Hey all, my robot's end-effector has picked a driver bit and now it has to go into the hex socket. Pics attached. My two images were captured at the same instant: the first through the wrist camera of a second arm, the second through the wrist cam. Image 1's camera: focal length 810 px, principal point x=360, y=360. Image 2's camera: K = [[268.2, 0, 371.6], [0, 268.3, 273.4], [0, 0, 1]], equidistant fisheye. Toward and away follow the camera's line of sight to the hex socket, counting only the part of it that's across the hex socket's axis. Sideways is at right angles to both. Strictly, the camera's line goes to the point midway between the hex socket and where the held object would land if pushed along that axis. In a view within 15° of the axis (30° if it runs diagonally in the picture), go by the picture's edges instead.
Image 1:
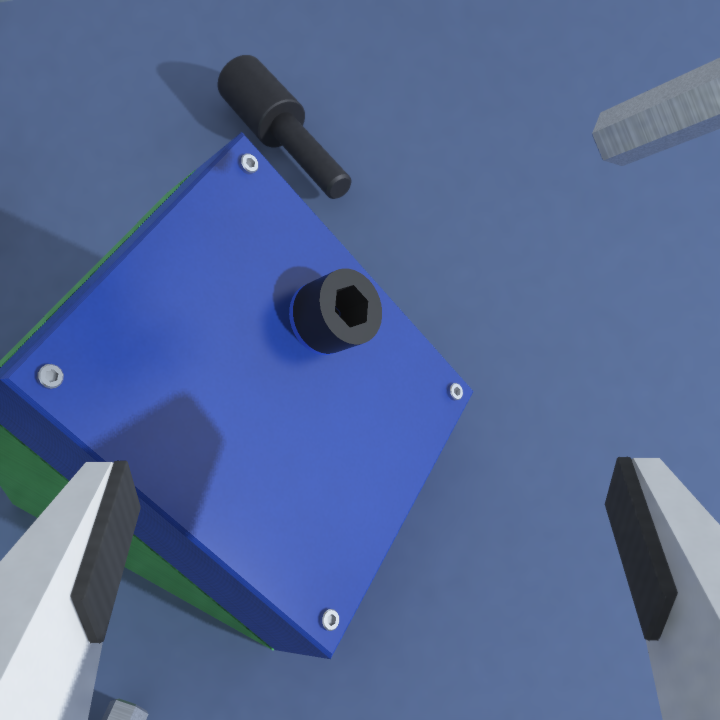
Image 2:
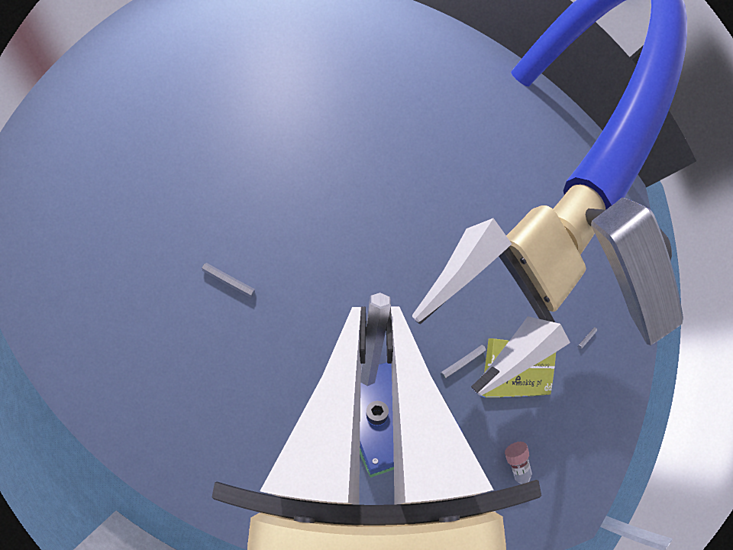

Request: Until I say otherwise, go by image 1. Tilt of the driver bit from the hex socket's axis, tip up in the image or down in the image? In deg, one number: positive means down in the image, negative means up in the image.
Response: -2
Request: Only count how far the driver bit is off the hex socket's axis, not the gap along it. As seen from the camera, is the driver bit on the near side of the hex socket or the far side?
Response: far
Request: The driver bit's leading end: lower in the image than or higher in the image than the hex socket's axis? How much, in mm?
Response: higher, 8.4 mm
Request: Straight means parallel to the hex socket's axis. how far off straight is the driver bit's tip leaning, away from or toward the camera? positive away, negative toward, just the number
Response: +5°
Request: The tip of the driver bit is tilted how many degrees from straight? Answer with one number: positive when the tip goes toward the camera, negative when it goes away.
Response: -5°
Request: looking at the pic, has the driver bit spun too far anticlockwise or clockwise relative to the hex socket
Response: clockwise
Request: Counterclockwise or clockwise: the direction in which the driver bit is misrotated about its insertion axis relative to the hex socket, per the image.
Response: clockwise
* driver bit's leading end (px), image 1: x=608, y=140
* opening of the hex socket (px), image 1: x=351, y=306
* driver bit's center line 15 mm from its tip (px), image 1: x=699, y=102
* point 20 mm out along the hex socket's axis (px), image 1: x=415, y=280
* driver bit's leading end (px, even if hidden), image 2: x=367, y=379
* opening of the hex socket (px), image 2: x=377, y=410
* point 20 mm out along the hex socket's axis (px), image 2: x=378, y=399
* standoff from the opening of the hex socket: 62.9 mm
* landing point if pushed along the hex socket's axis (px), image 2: x=368, y=420
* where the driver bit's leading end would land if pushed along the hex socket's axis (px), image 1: x=355, y=260
